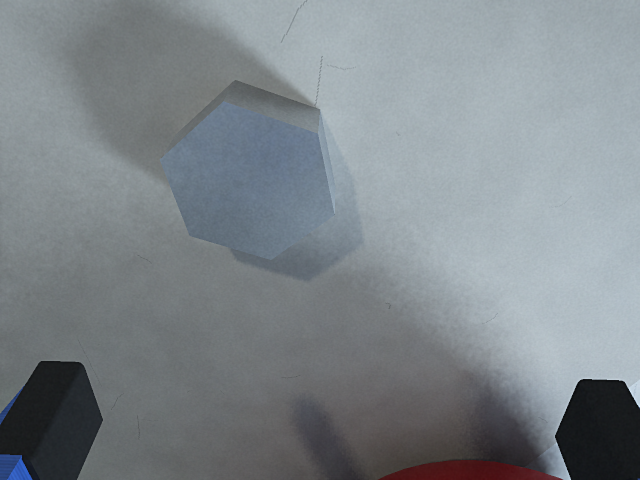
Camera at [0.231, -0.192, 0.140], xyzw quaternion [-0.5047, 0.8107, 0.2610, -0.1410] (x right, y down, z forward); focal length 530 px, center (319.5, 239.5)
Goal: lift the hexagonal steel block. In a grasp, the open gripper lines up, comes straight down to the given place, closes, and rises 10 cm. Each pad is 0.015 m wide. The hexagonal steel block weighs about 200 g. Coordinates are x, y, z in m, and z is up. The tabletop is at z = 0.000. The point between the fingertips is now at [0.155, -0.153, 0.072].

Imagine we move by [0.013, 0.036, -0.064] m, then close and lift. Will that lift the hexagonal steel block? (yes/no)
no
